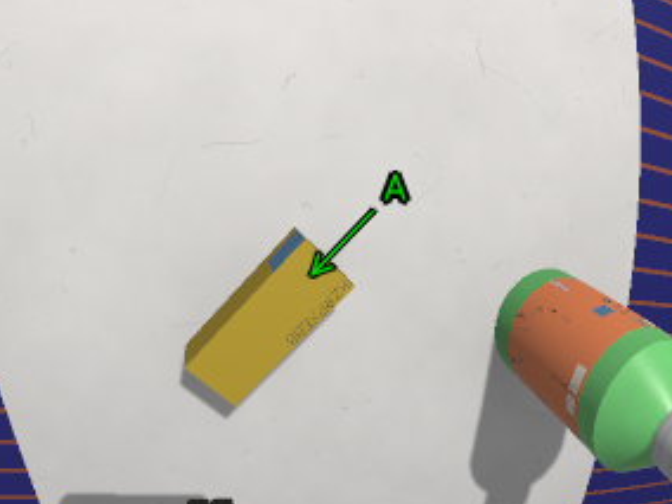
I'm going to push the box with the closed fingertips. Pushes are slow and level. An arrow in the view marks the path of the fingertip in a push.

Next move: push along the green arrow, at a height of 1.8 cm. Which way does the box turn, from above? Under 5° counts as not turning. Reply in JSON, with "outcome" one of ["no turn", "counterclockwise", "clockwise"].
{"outcome": "no turn"}
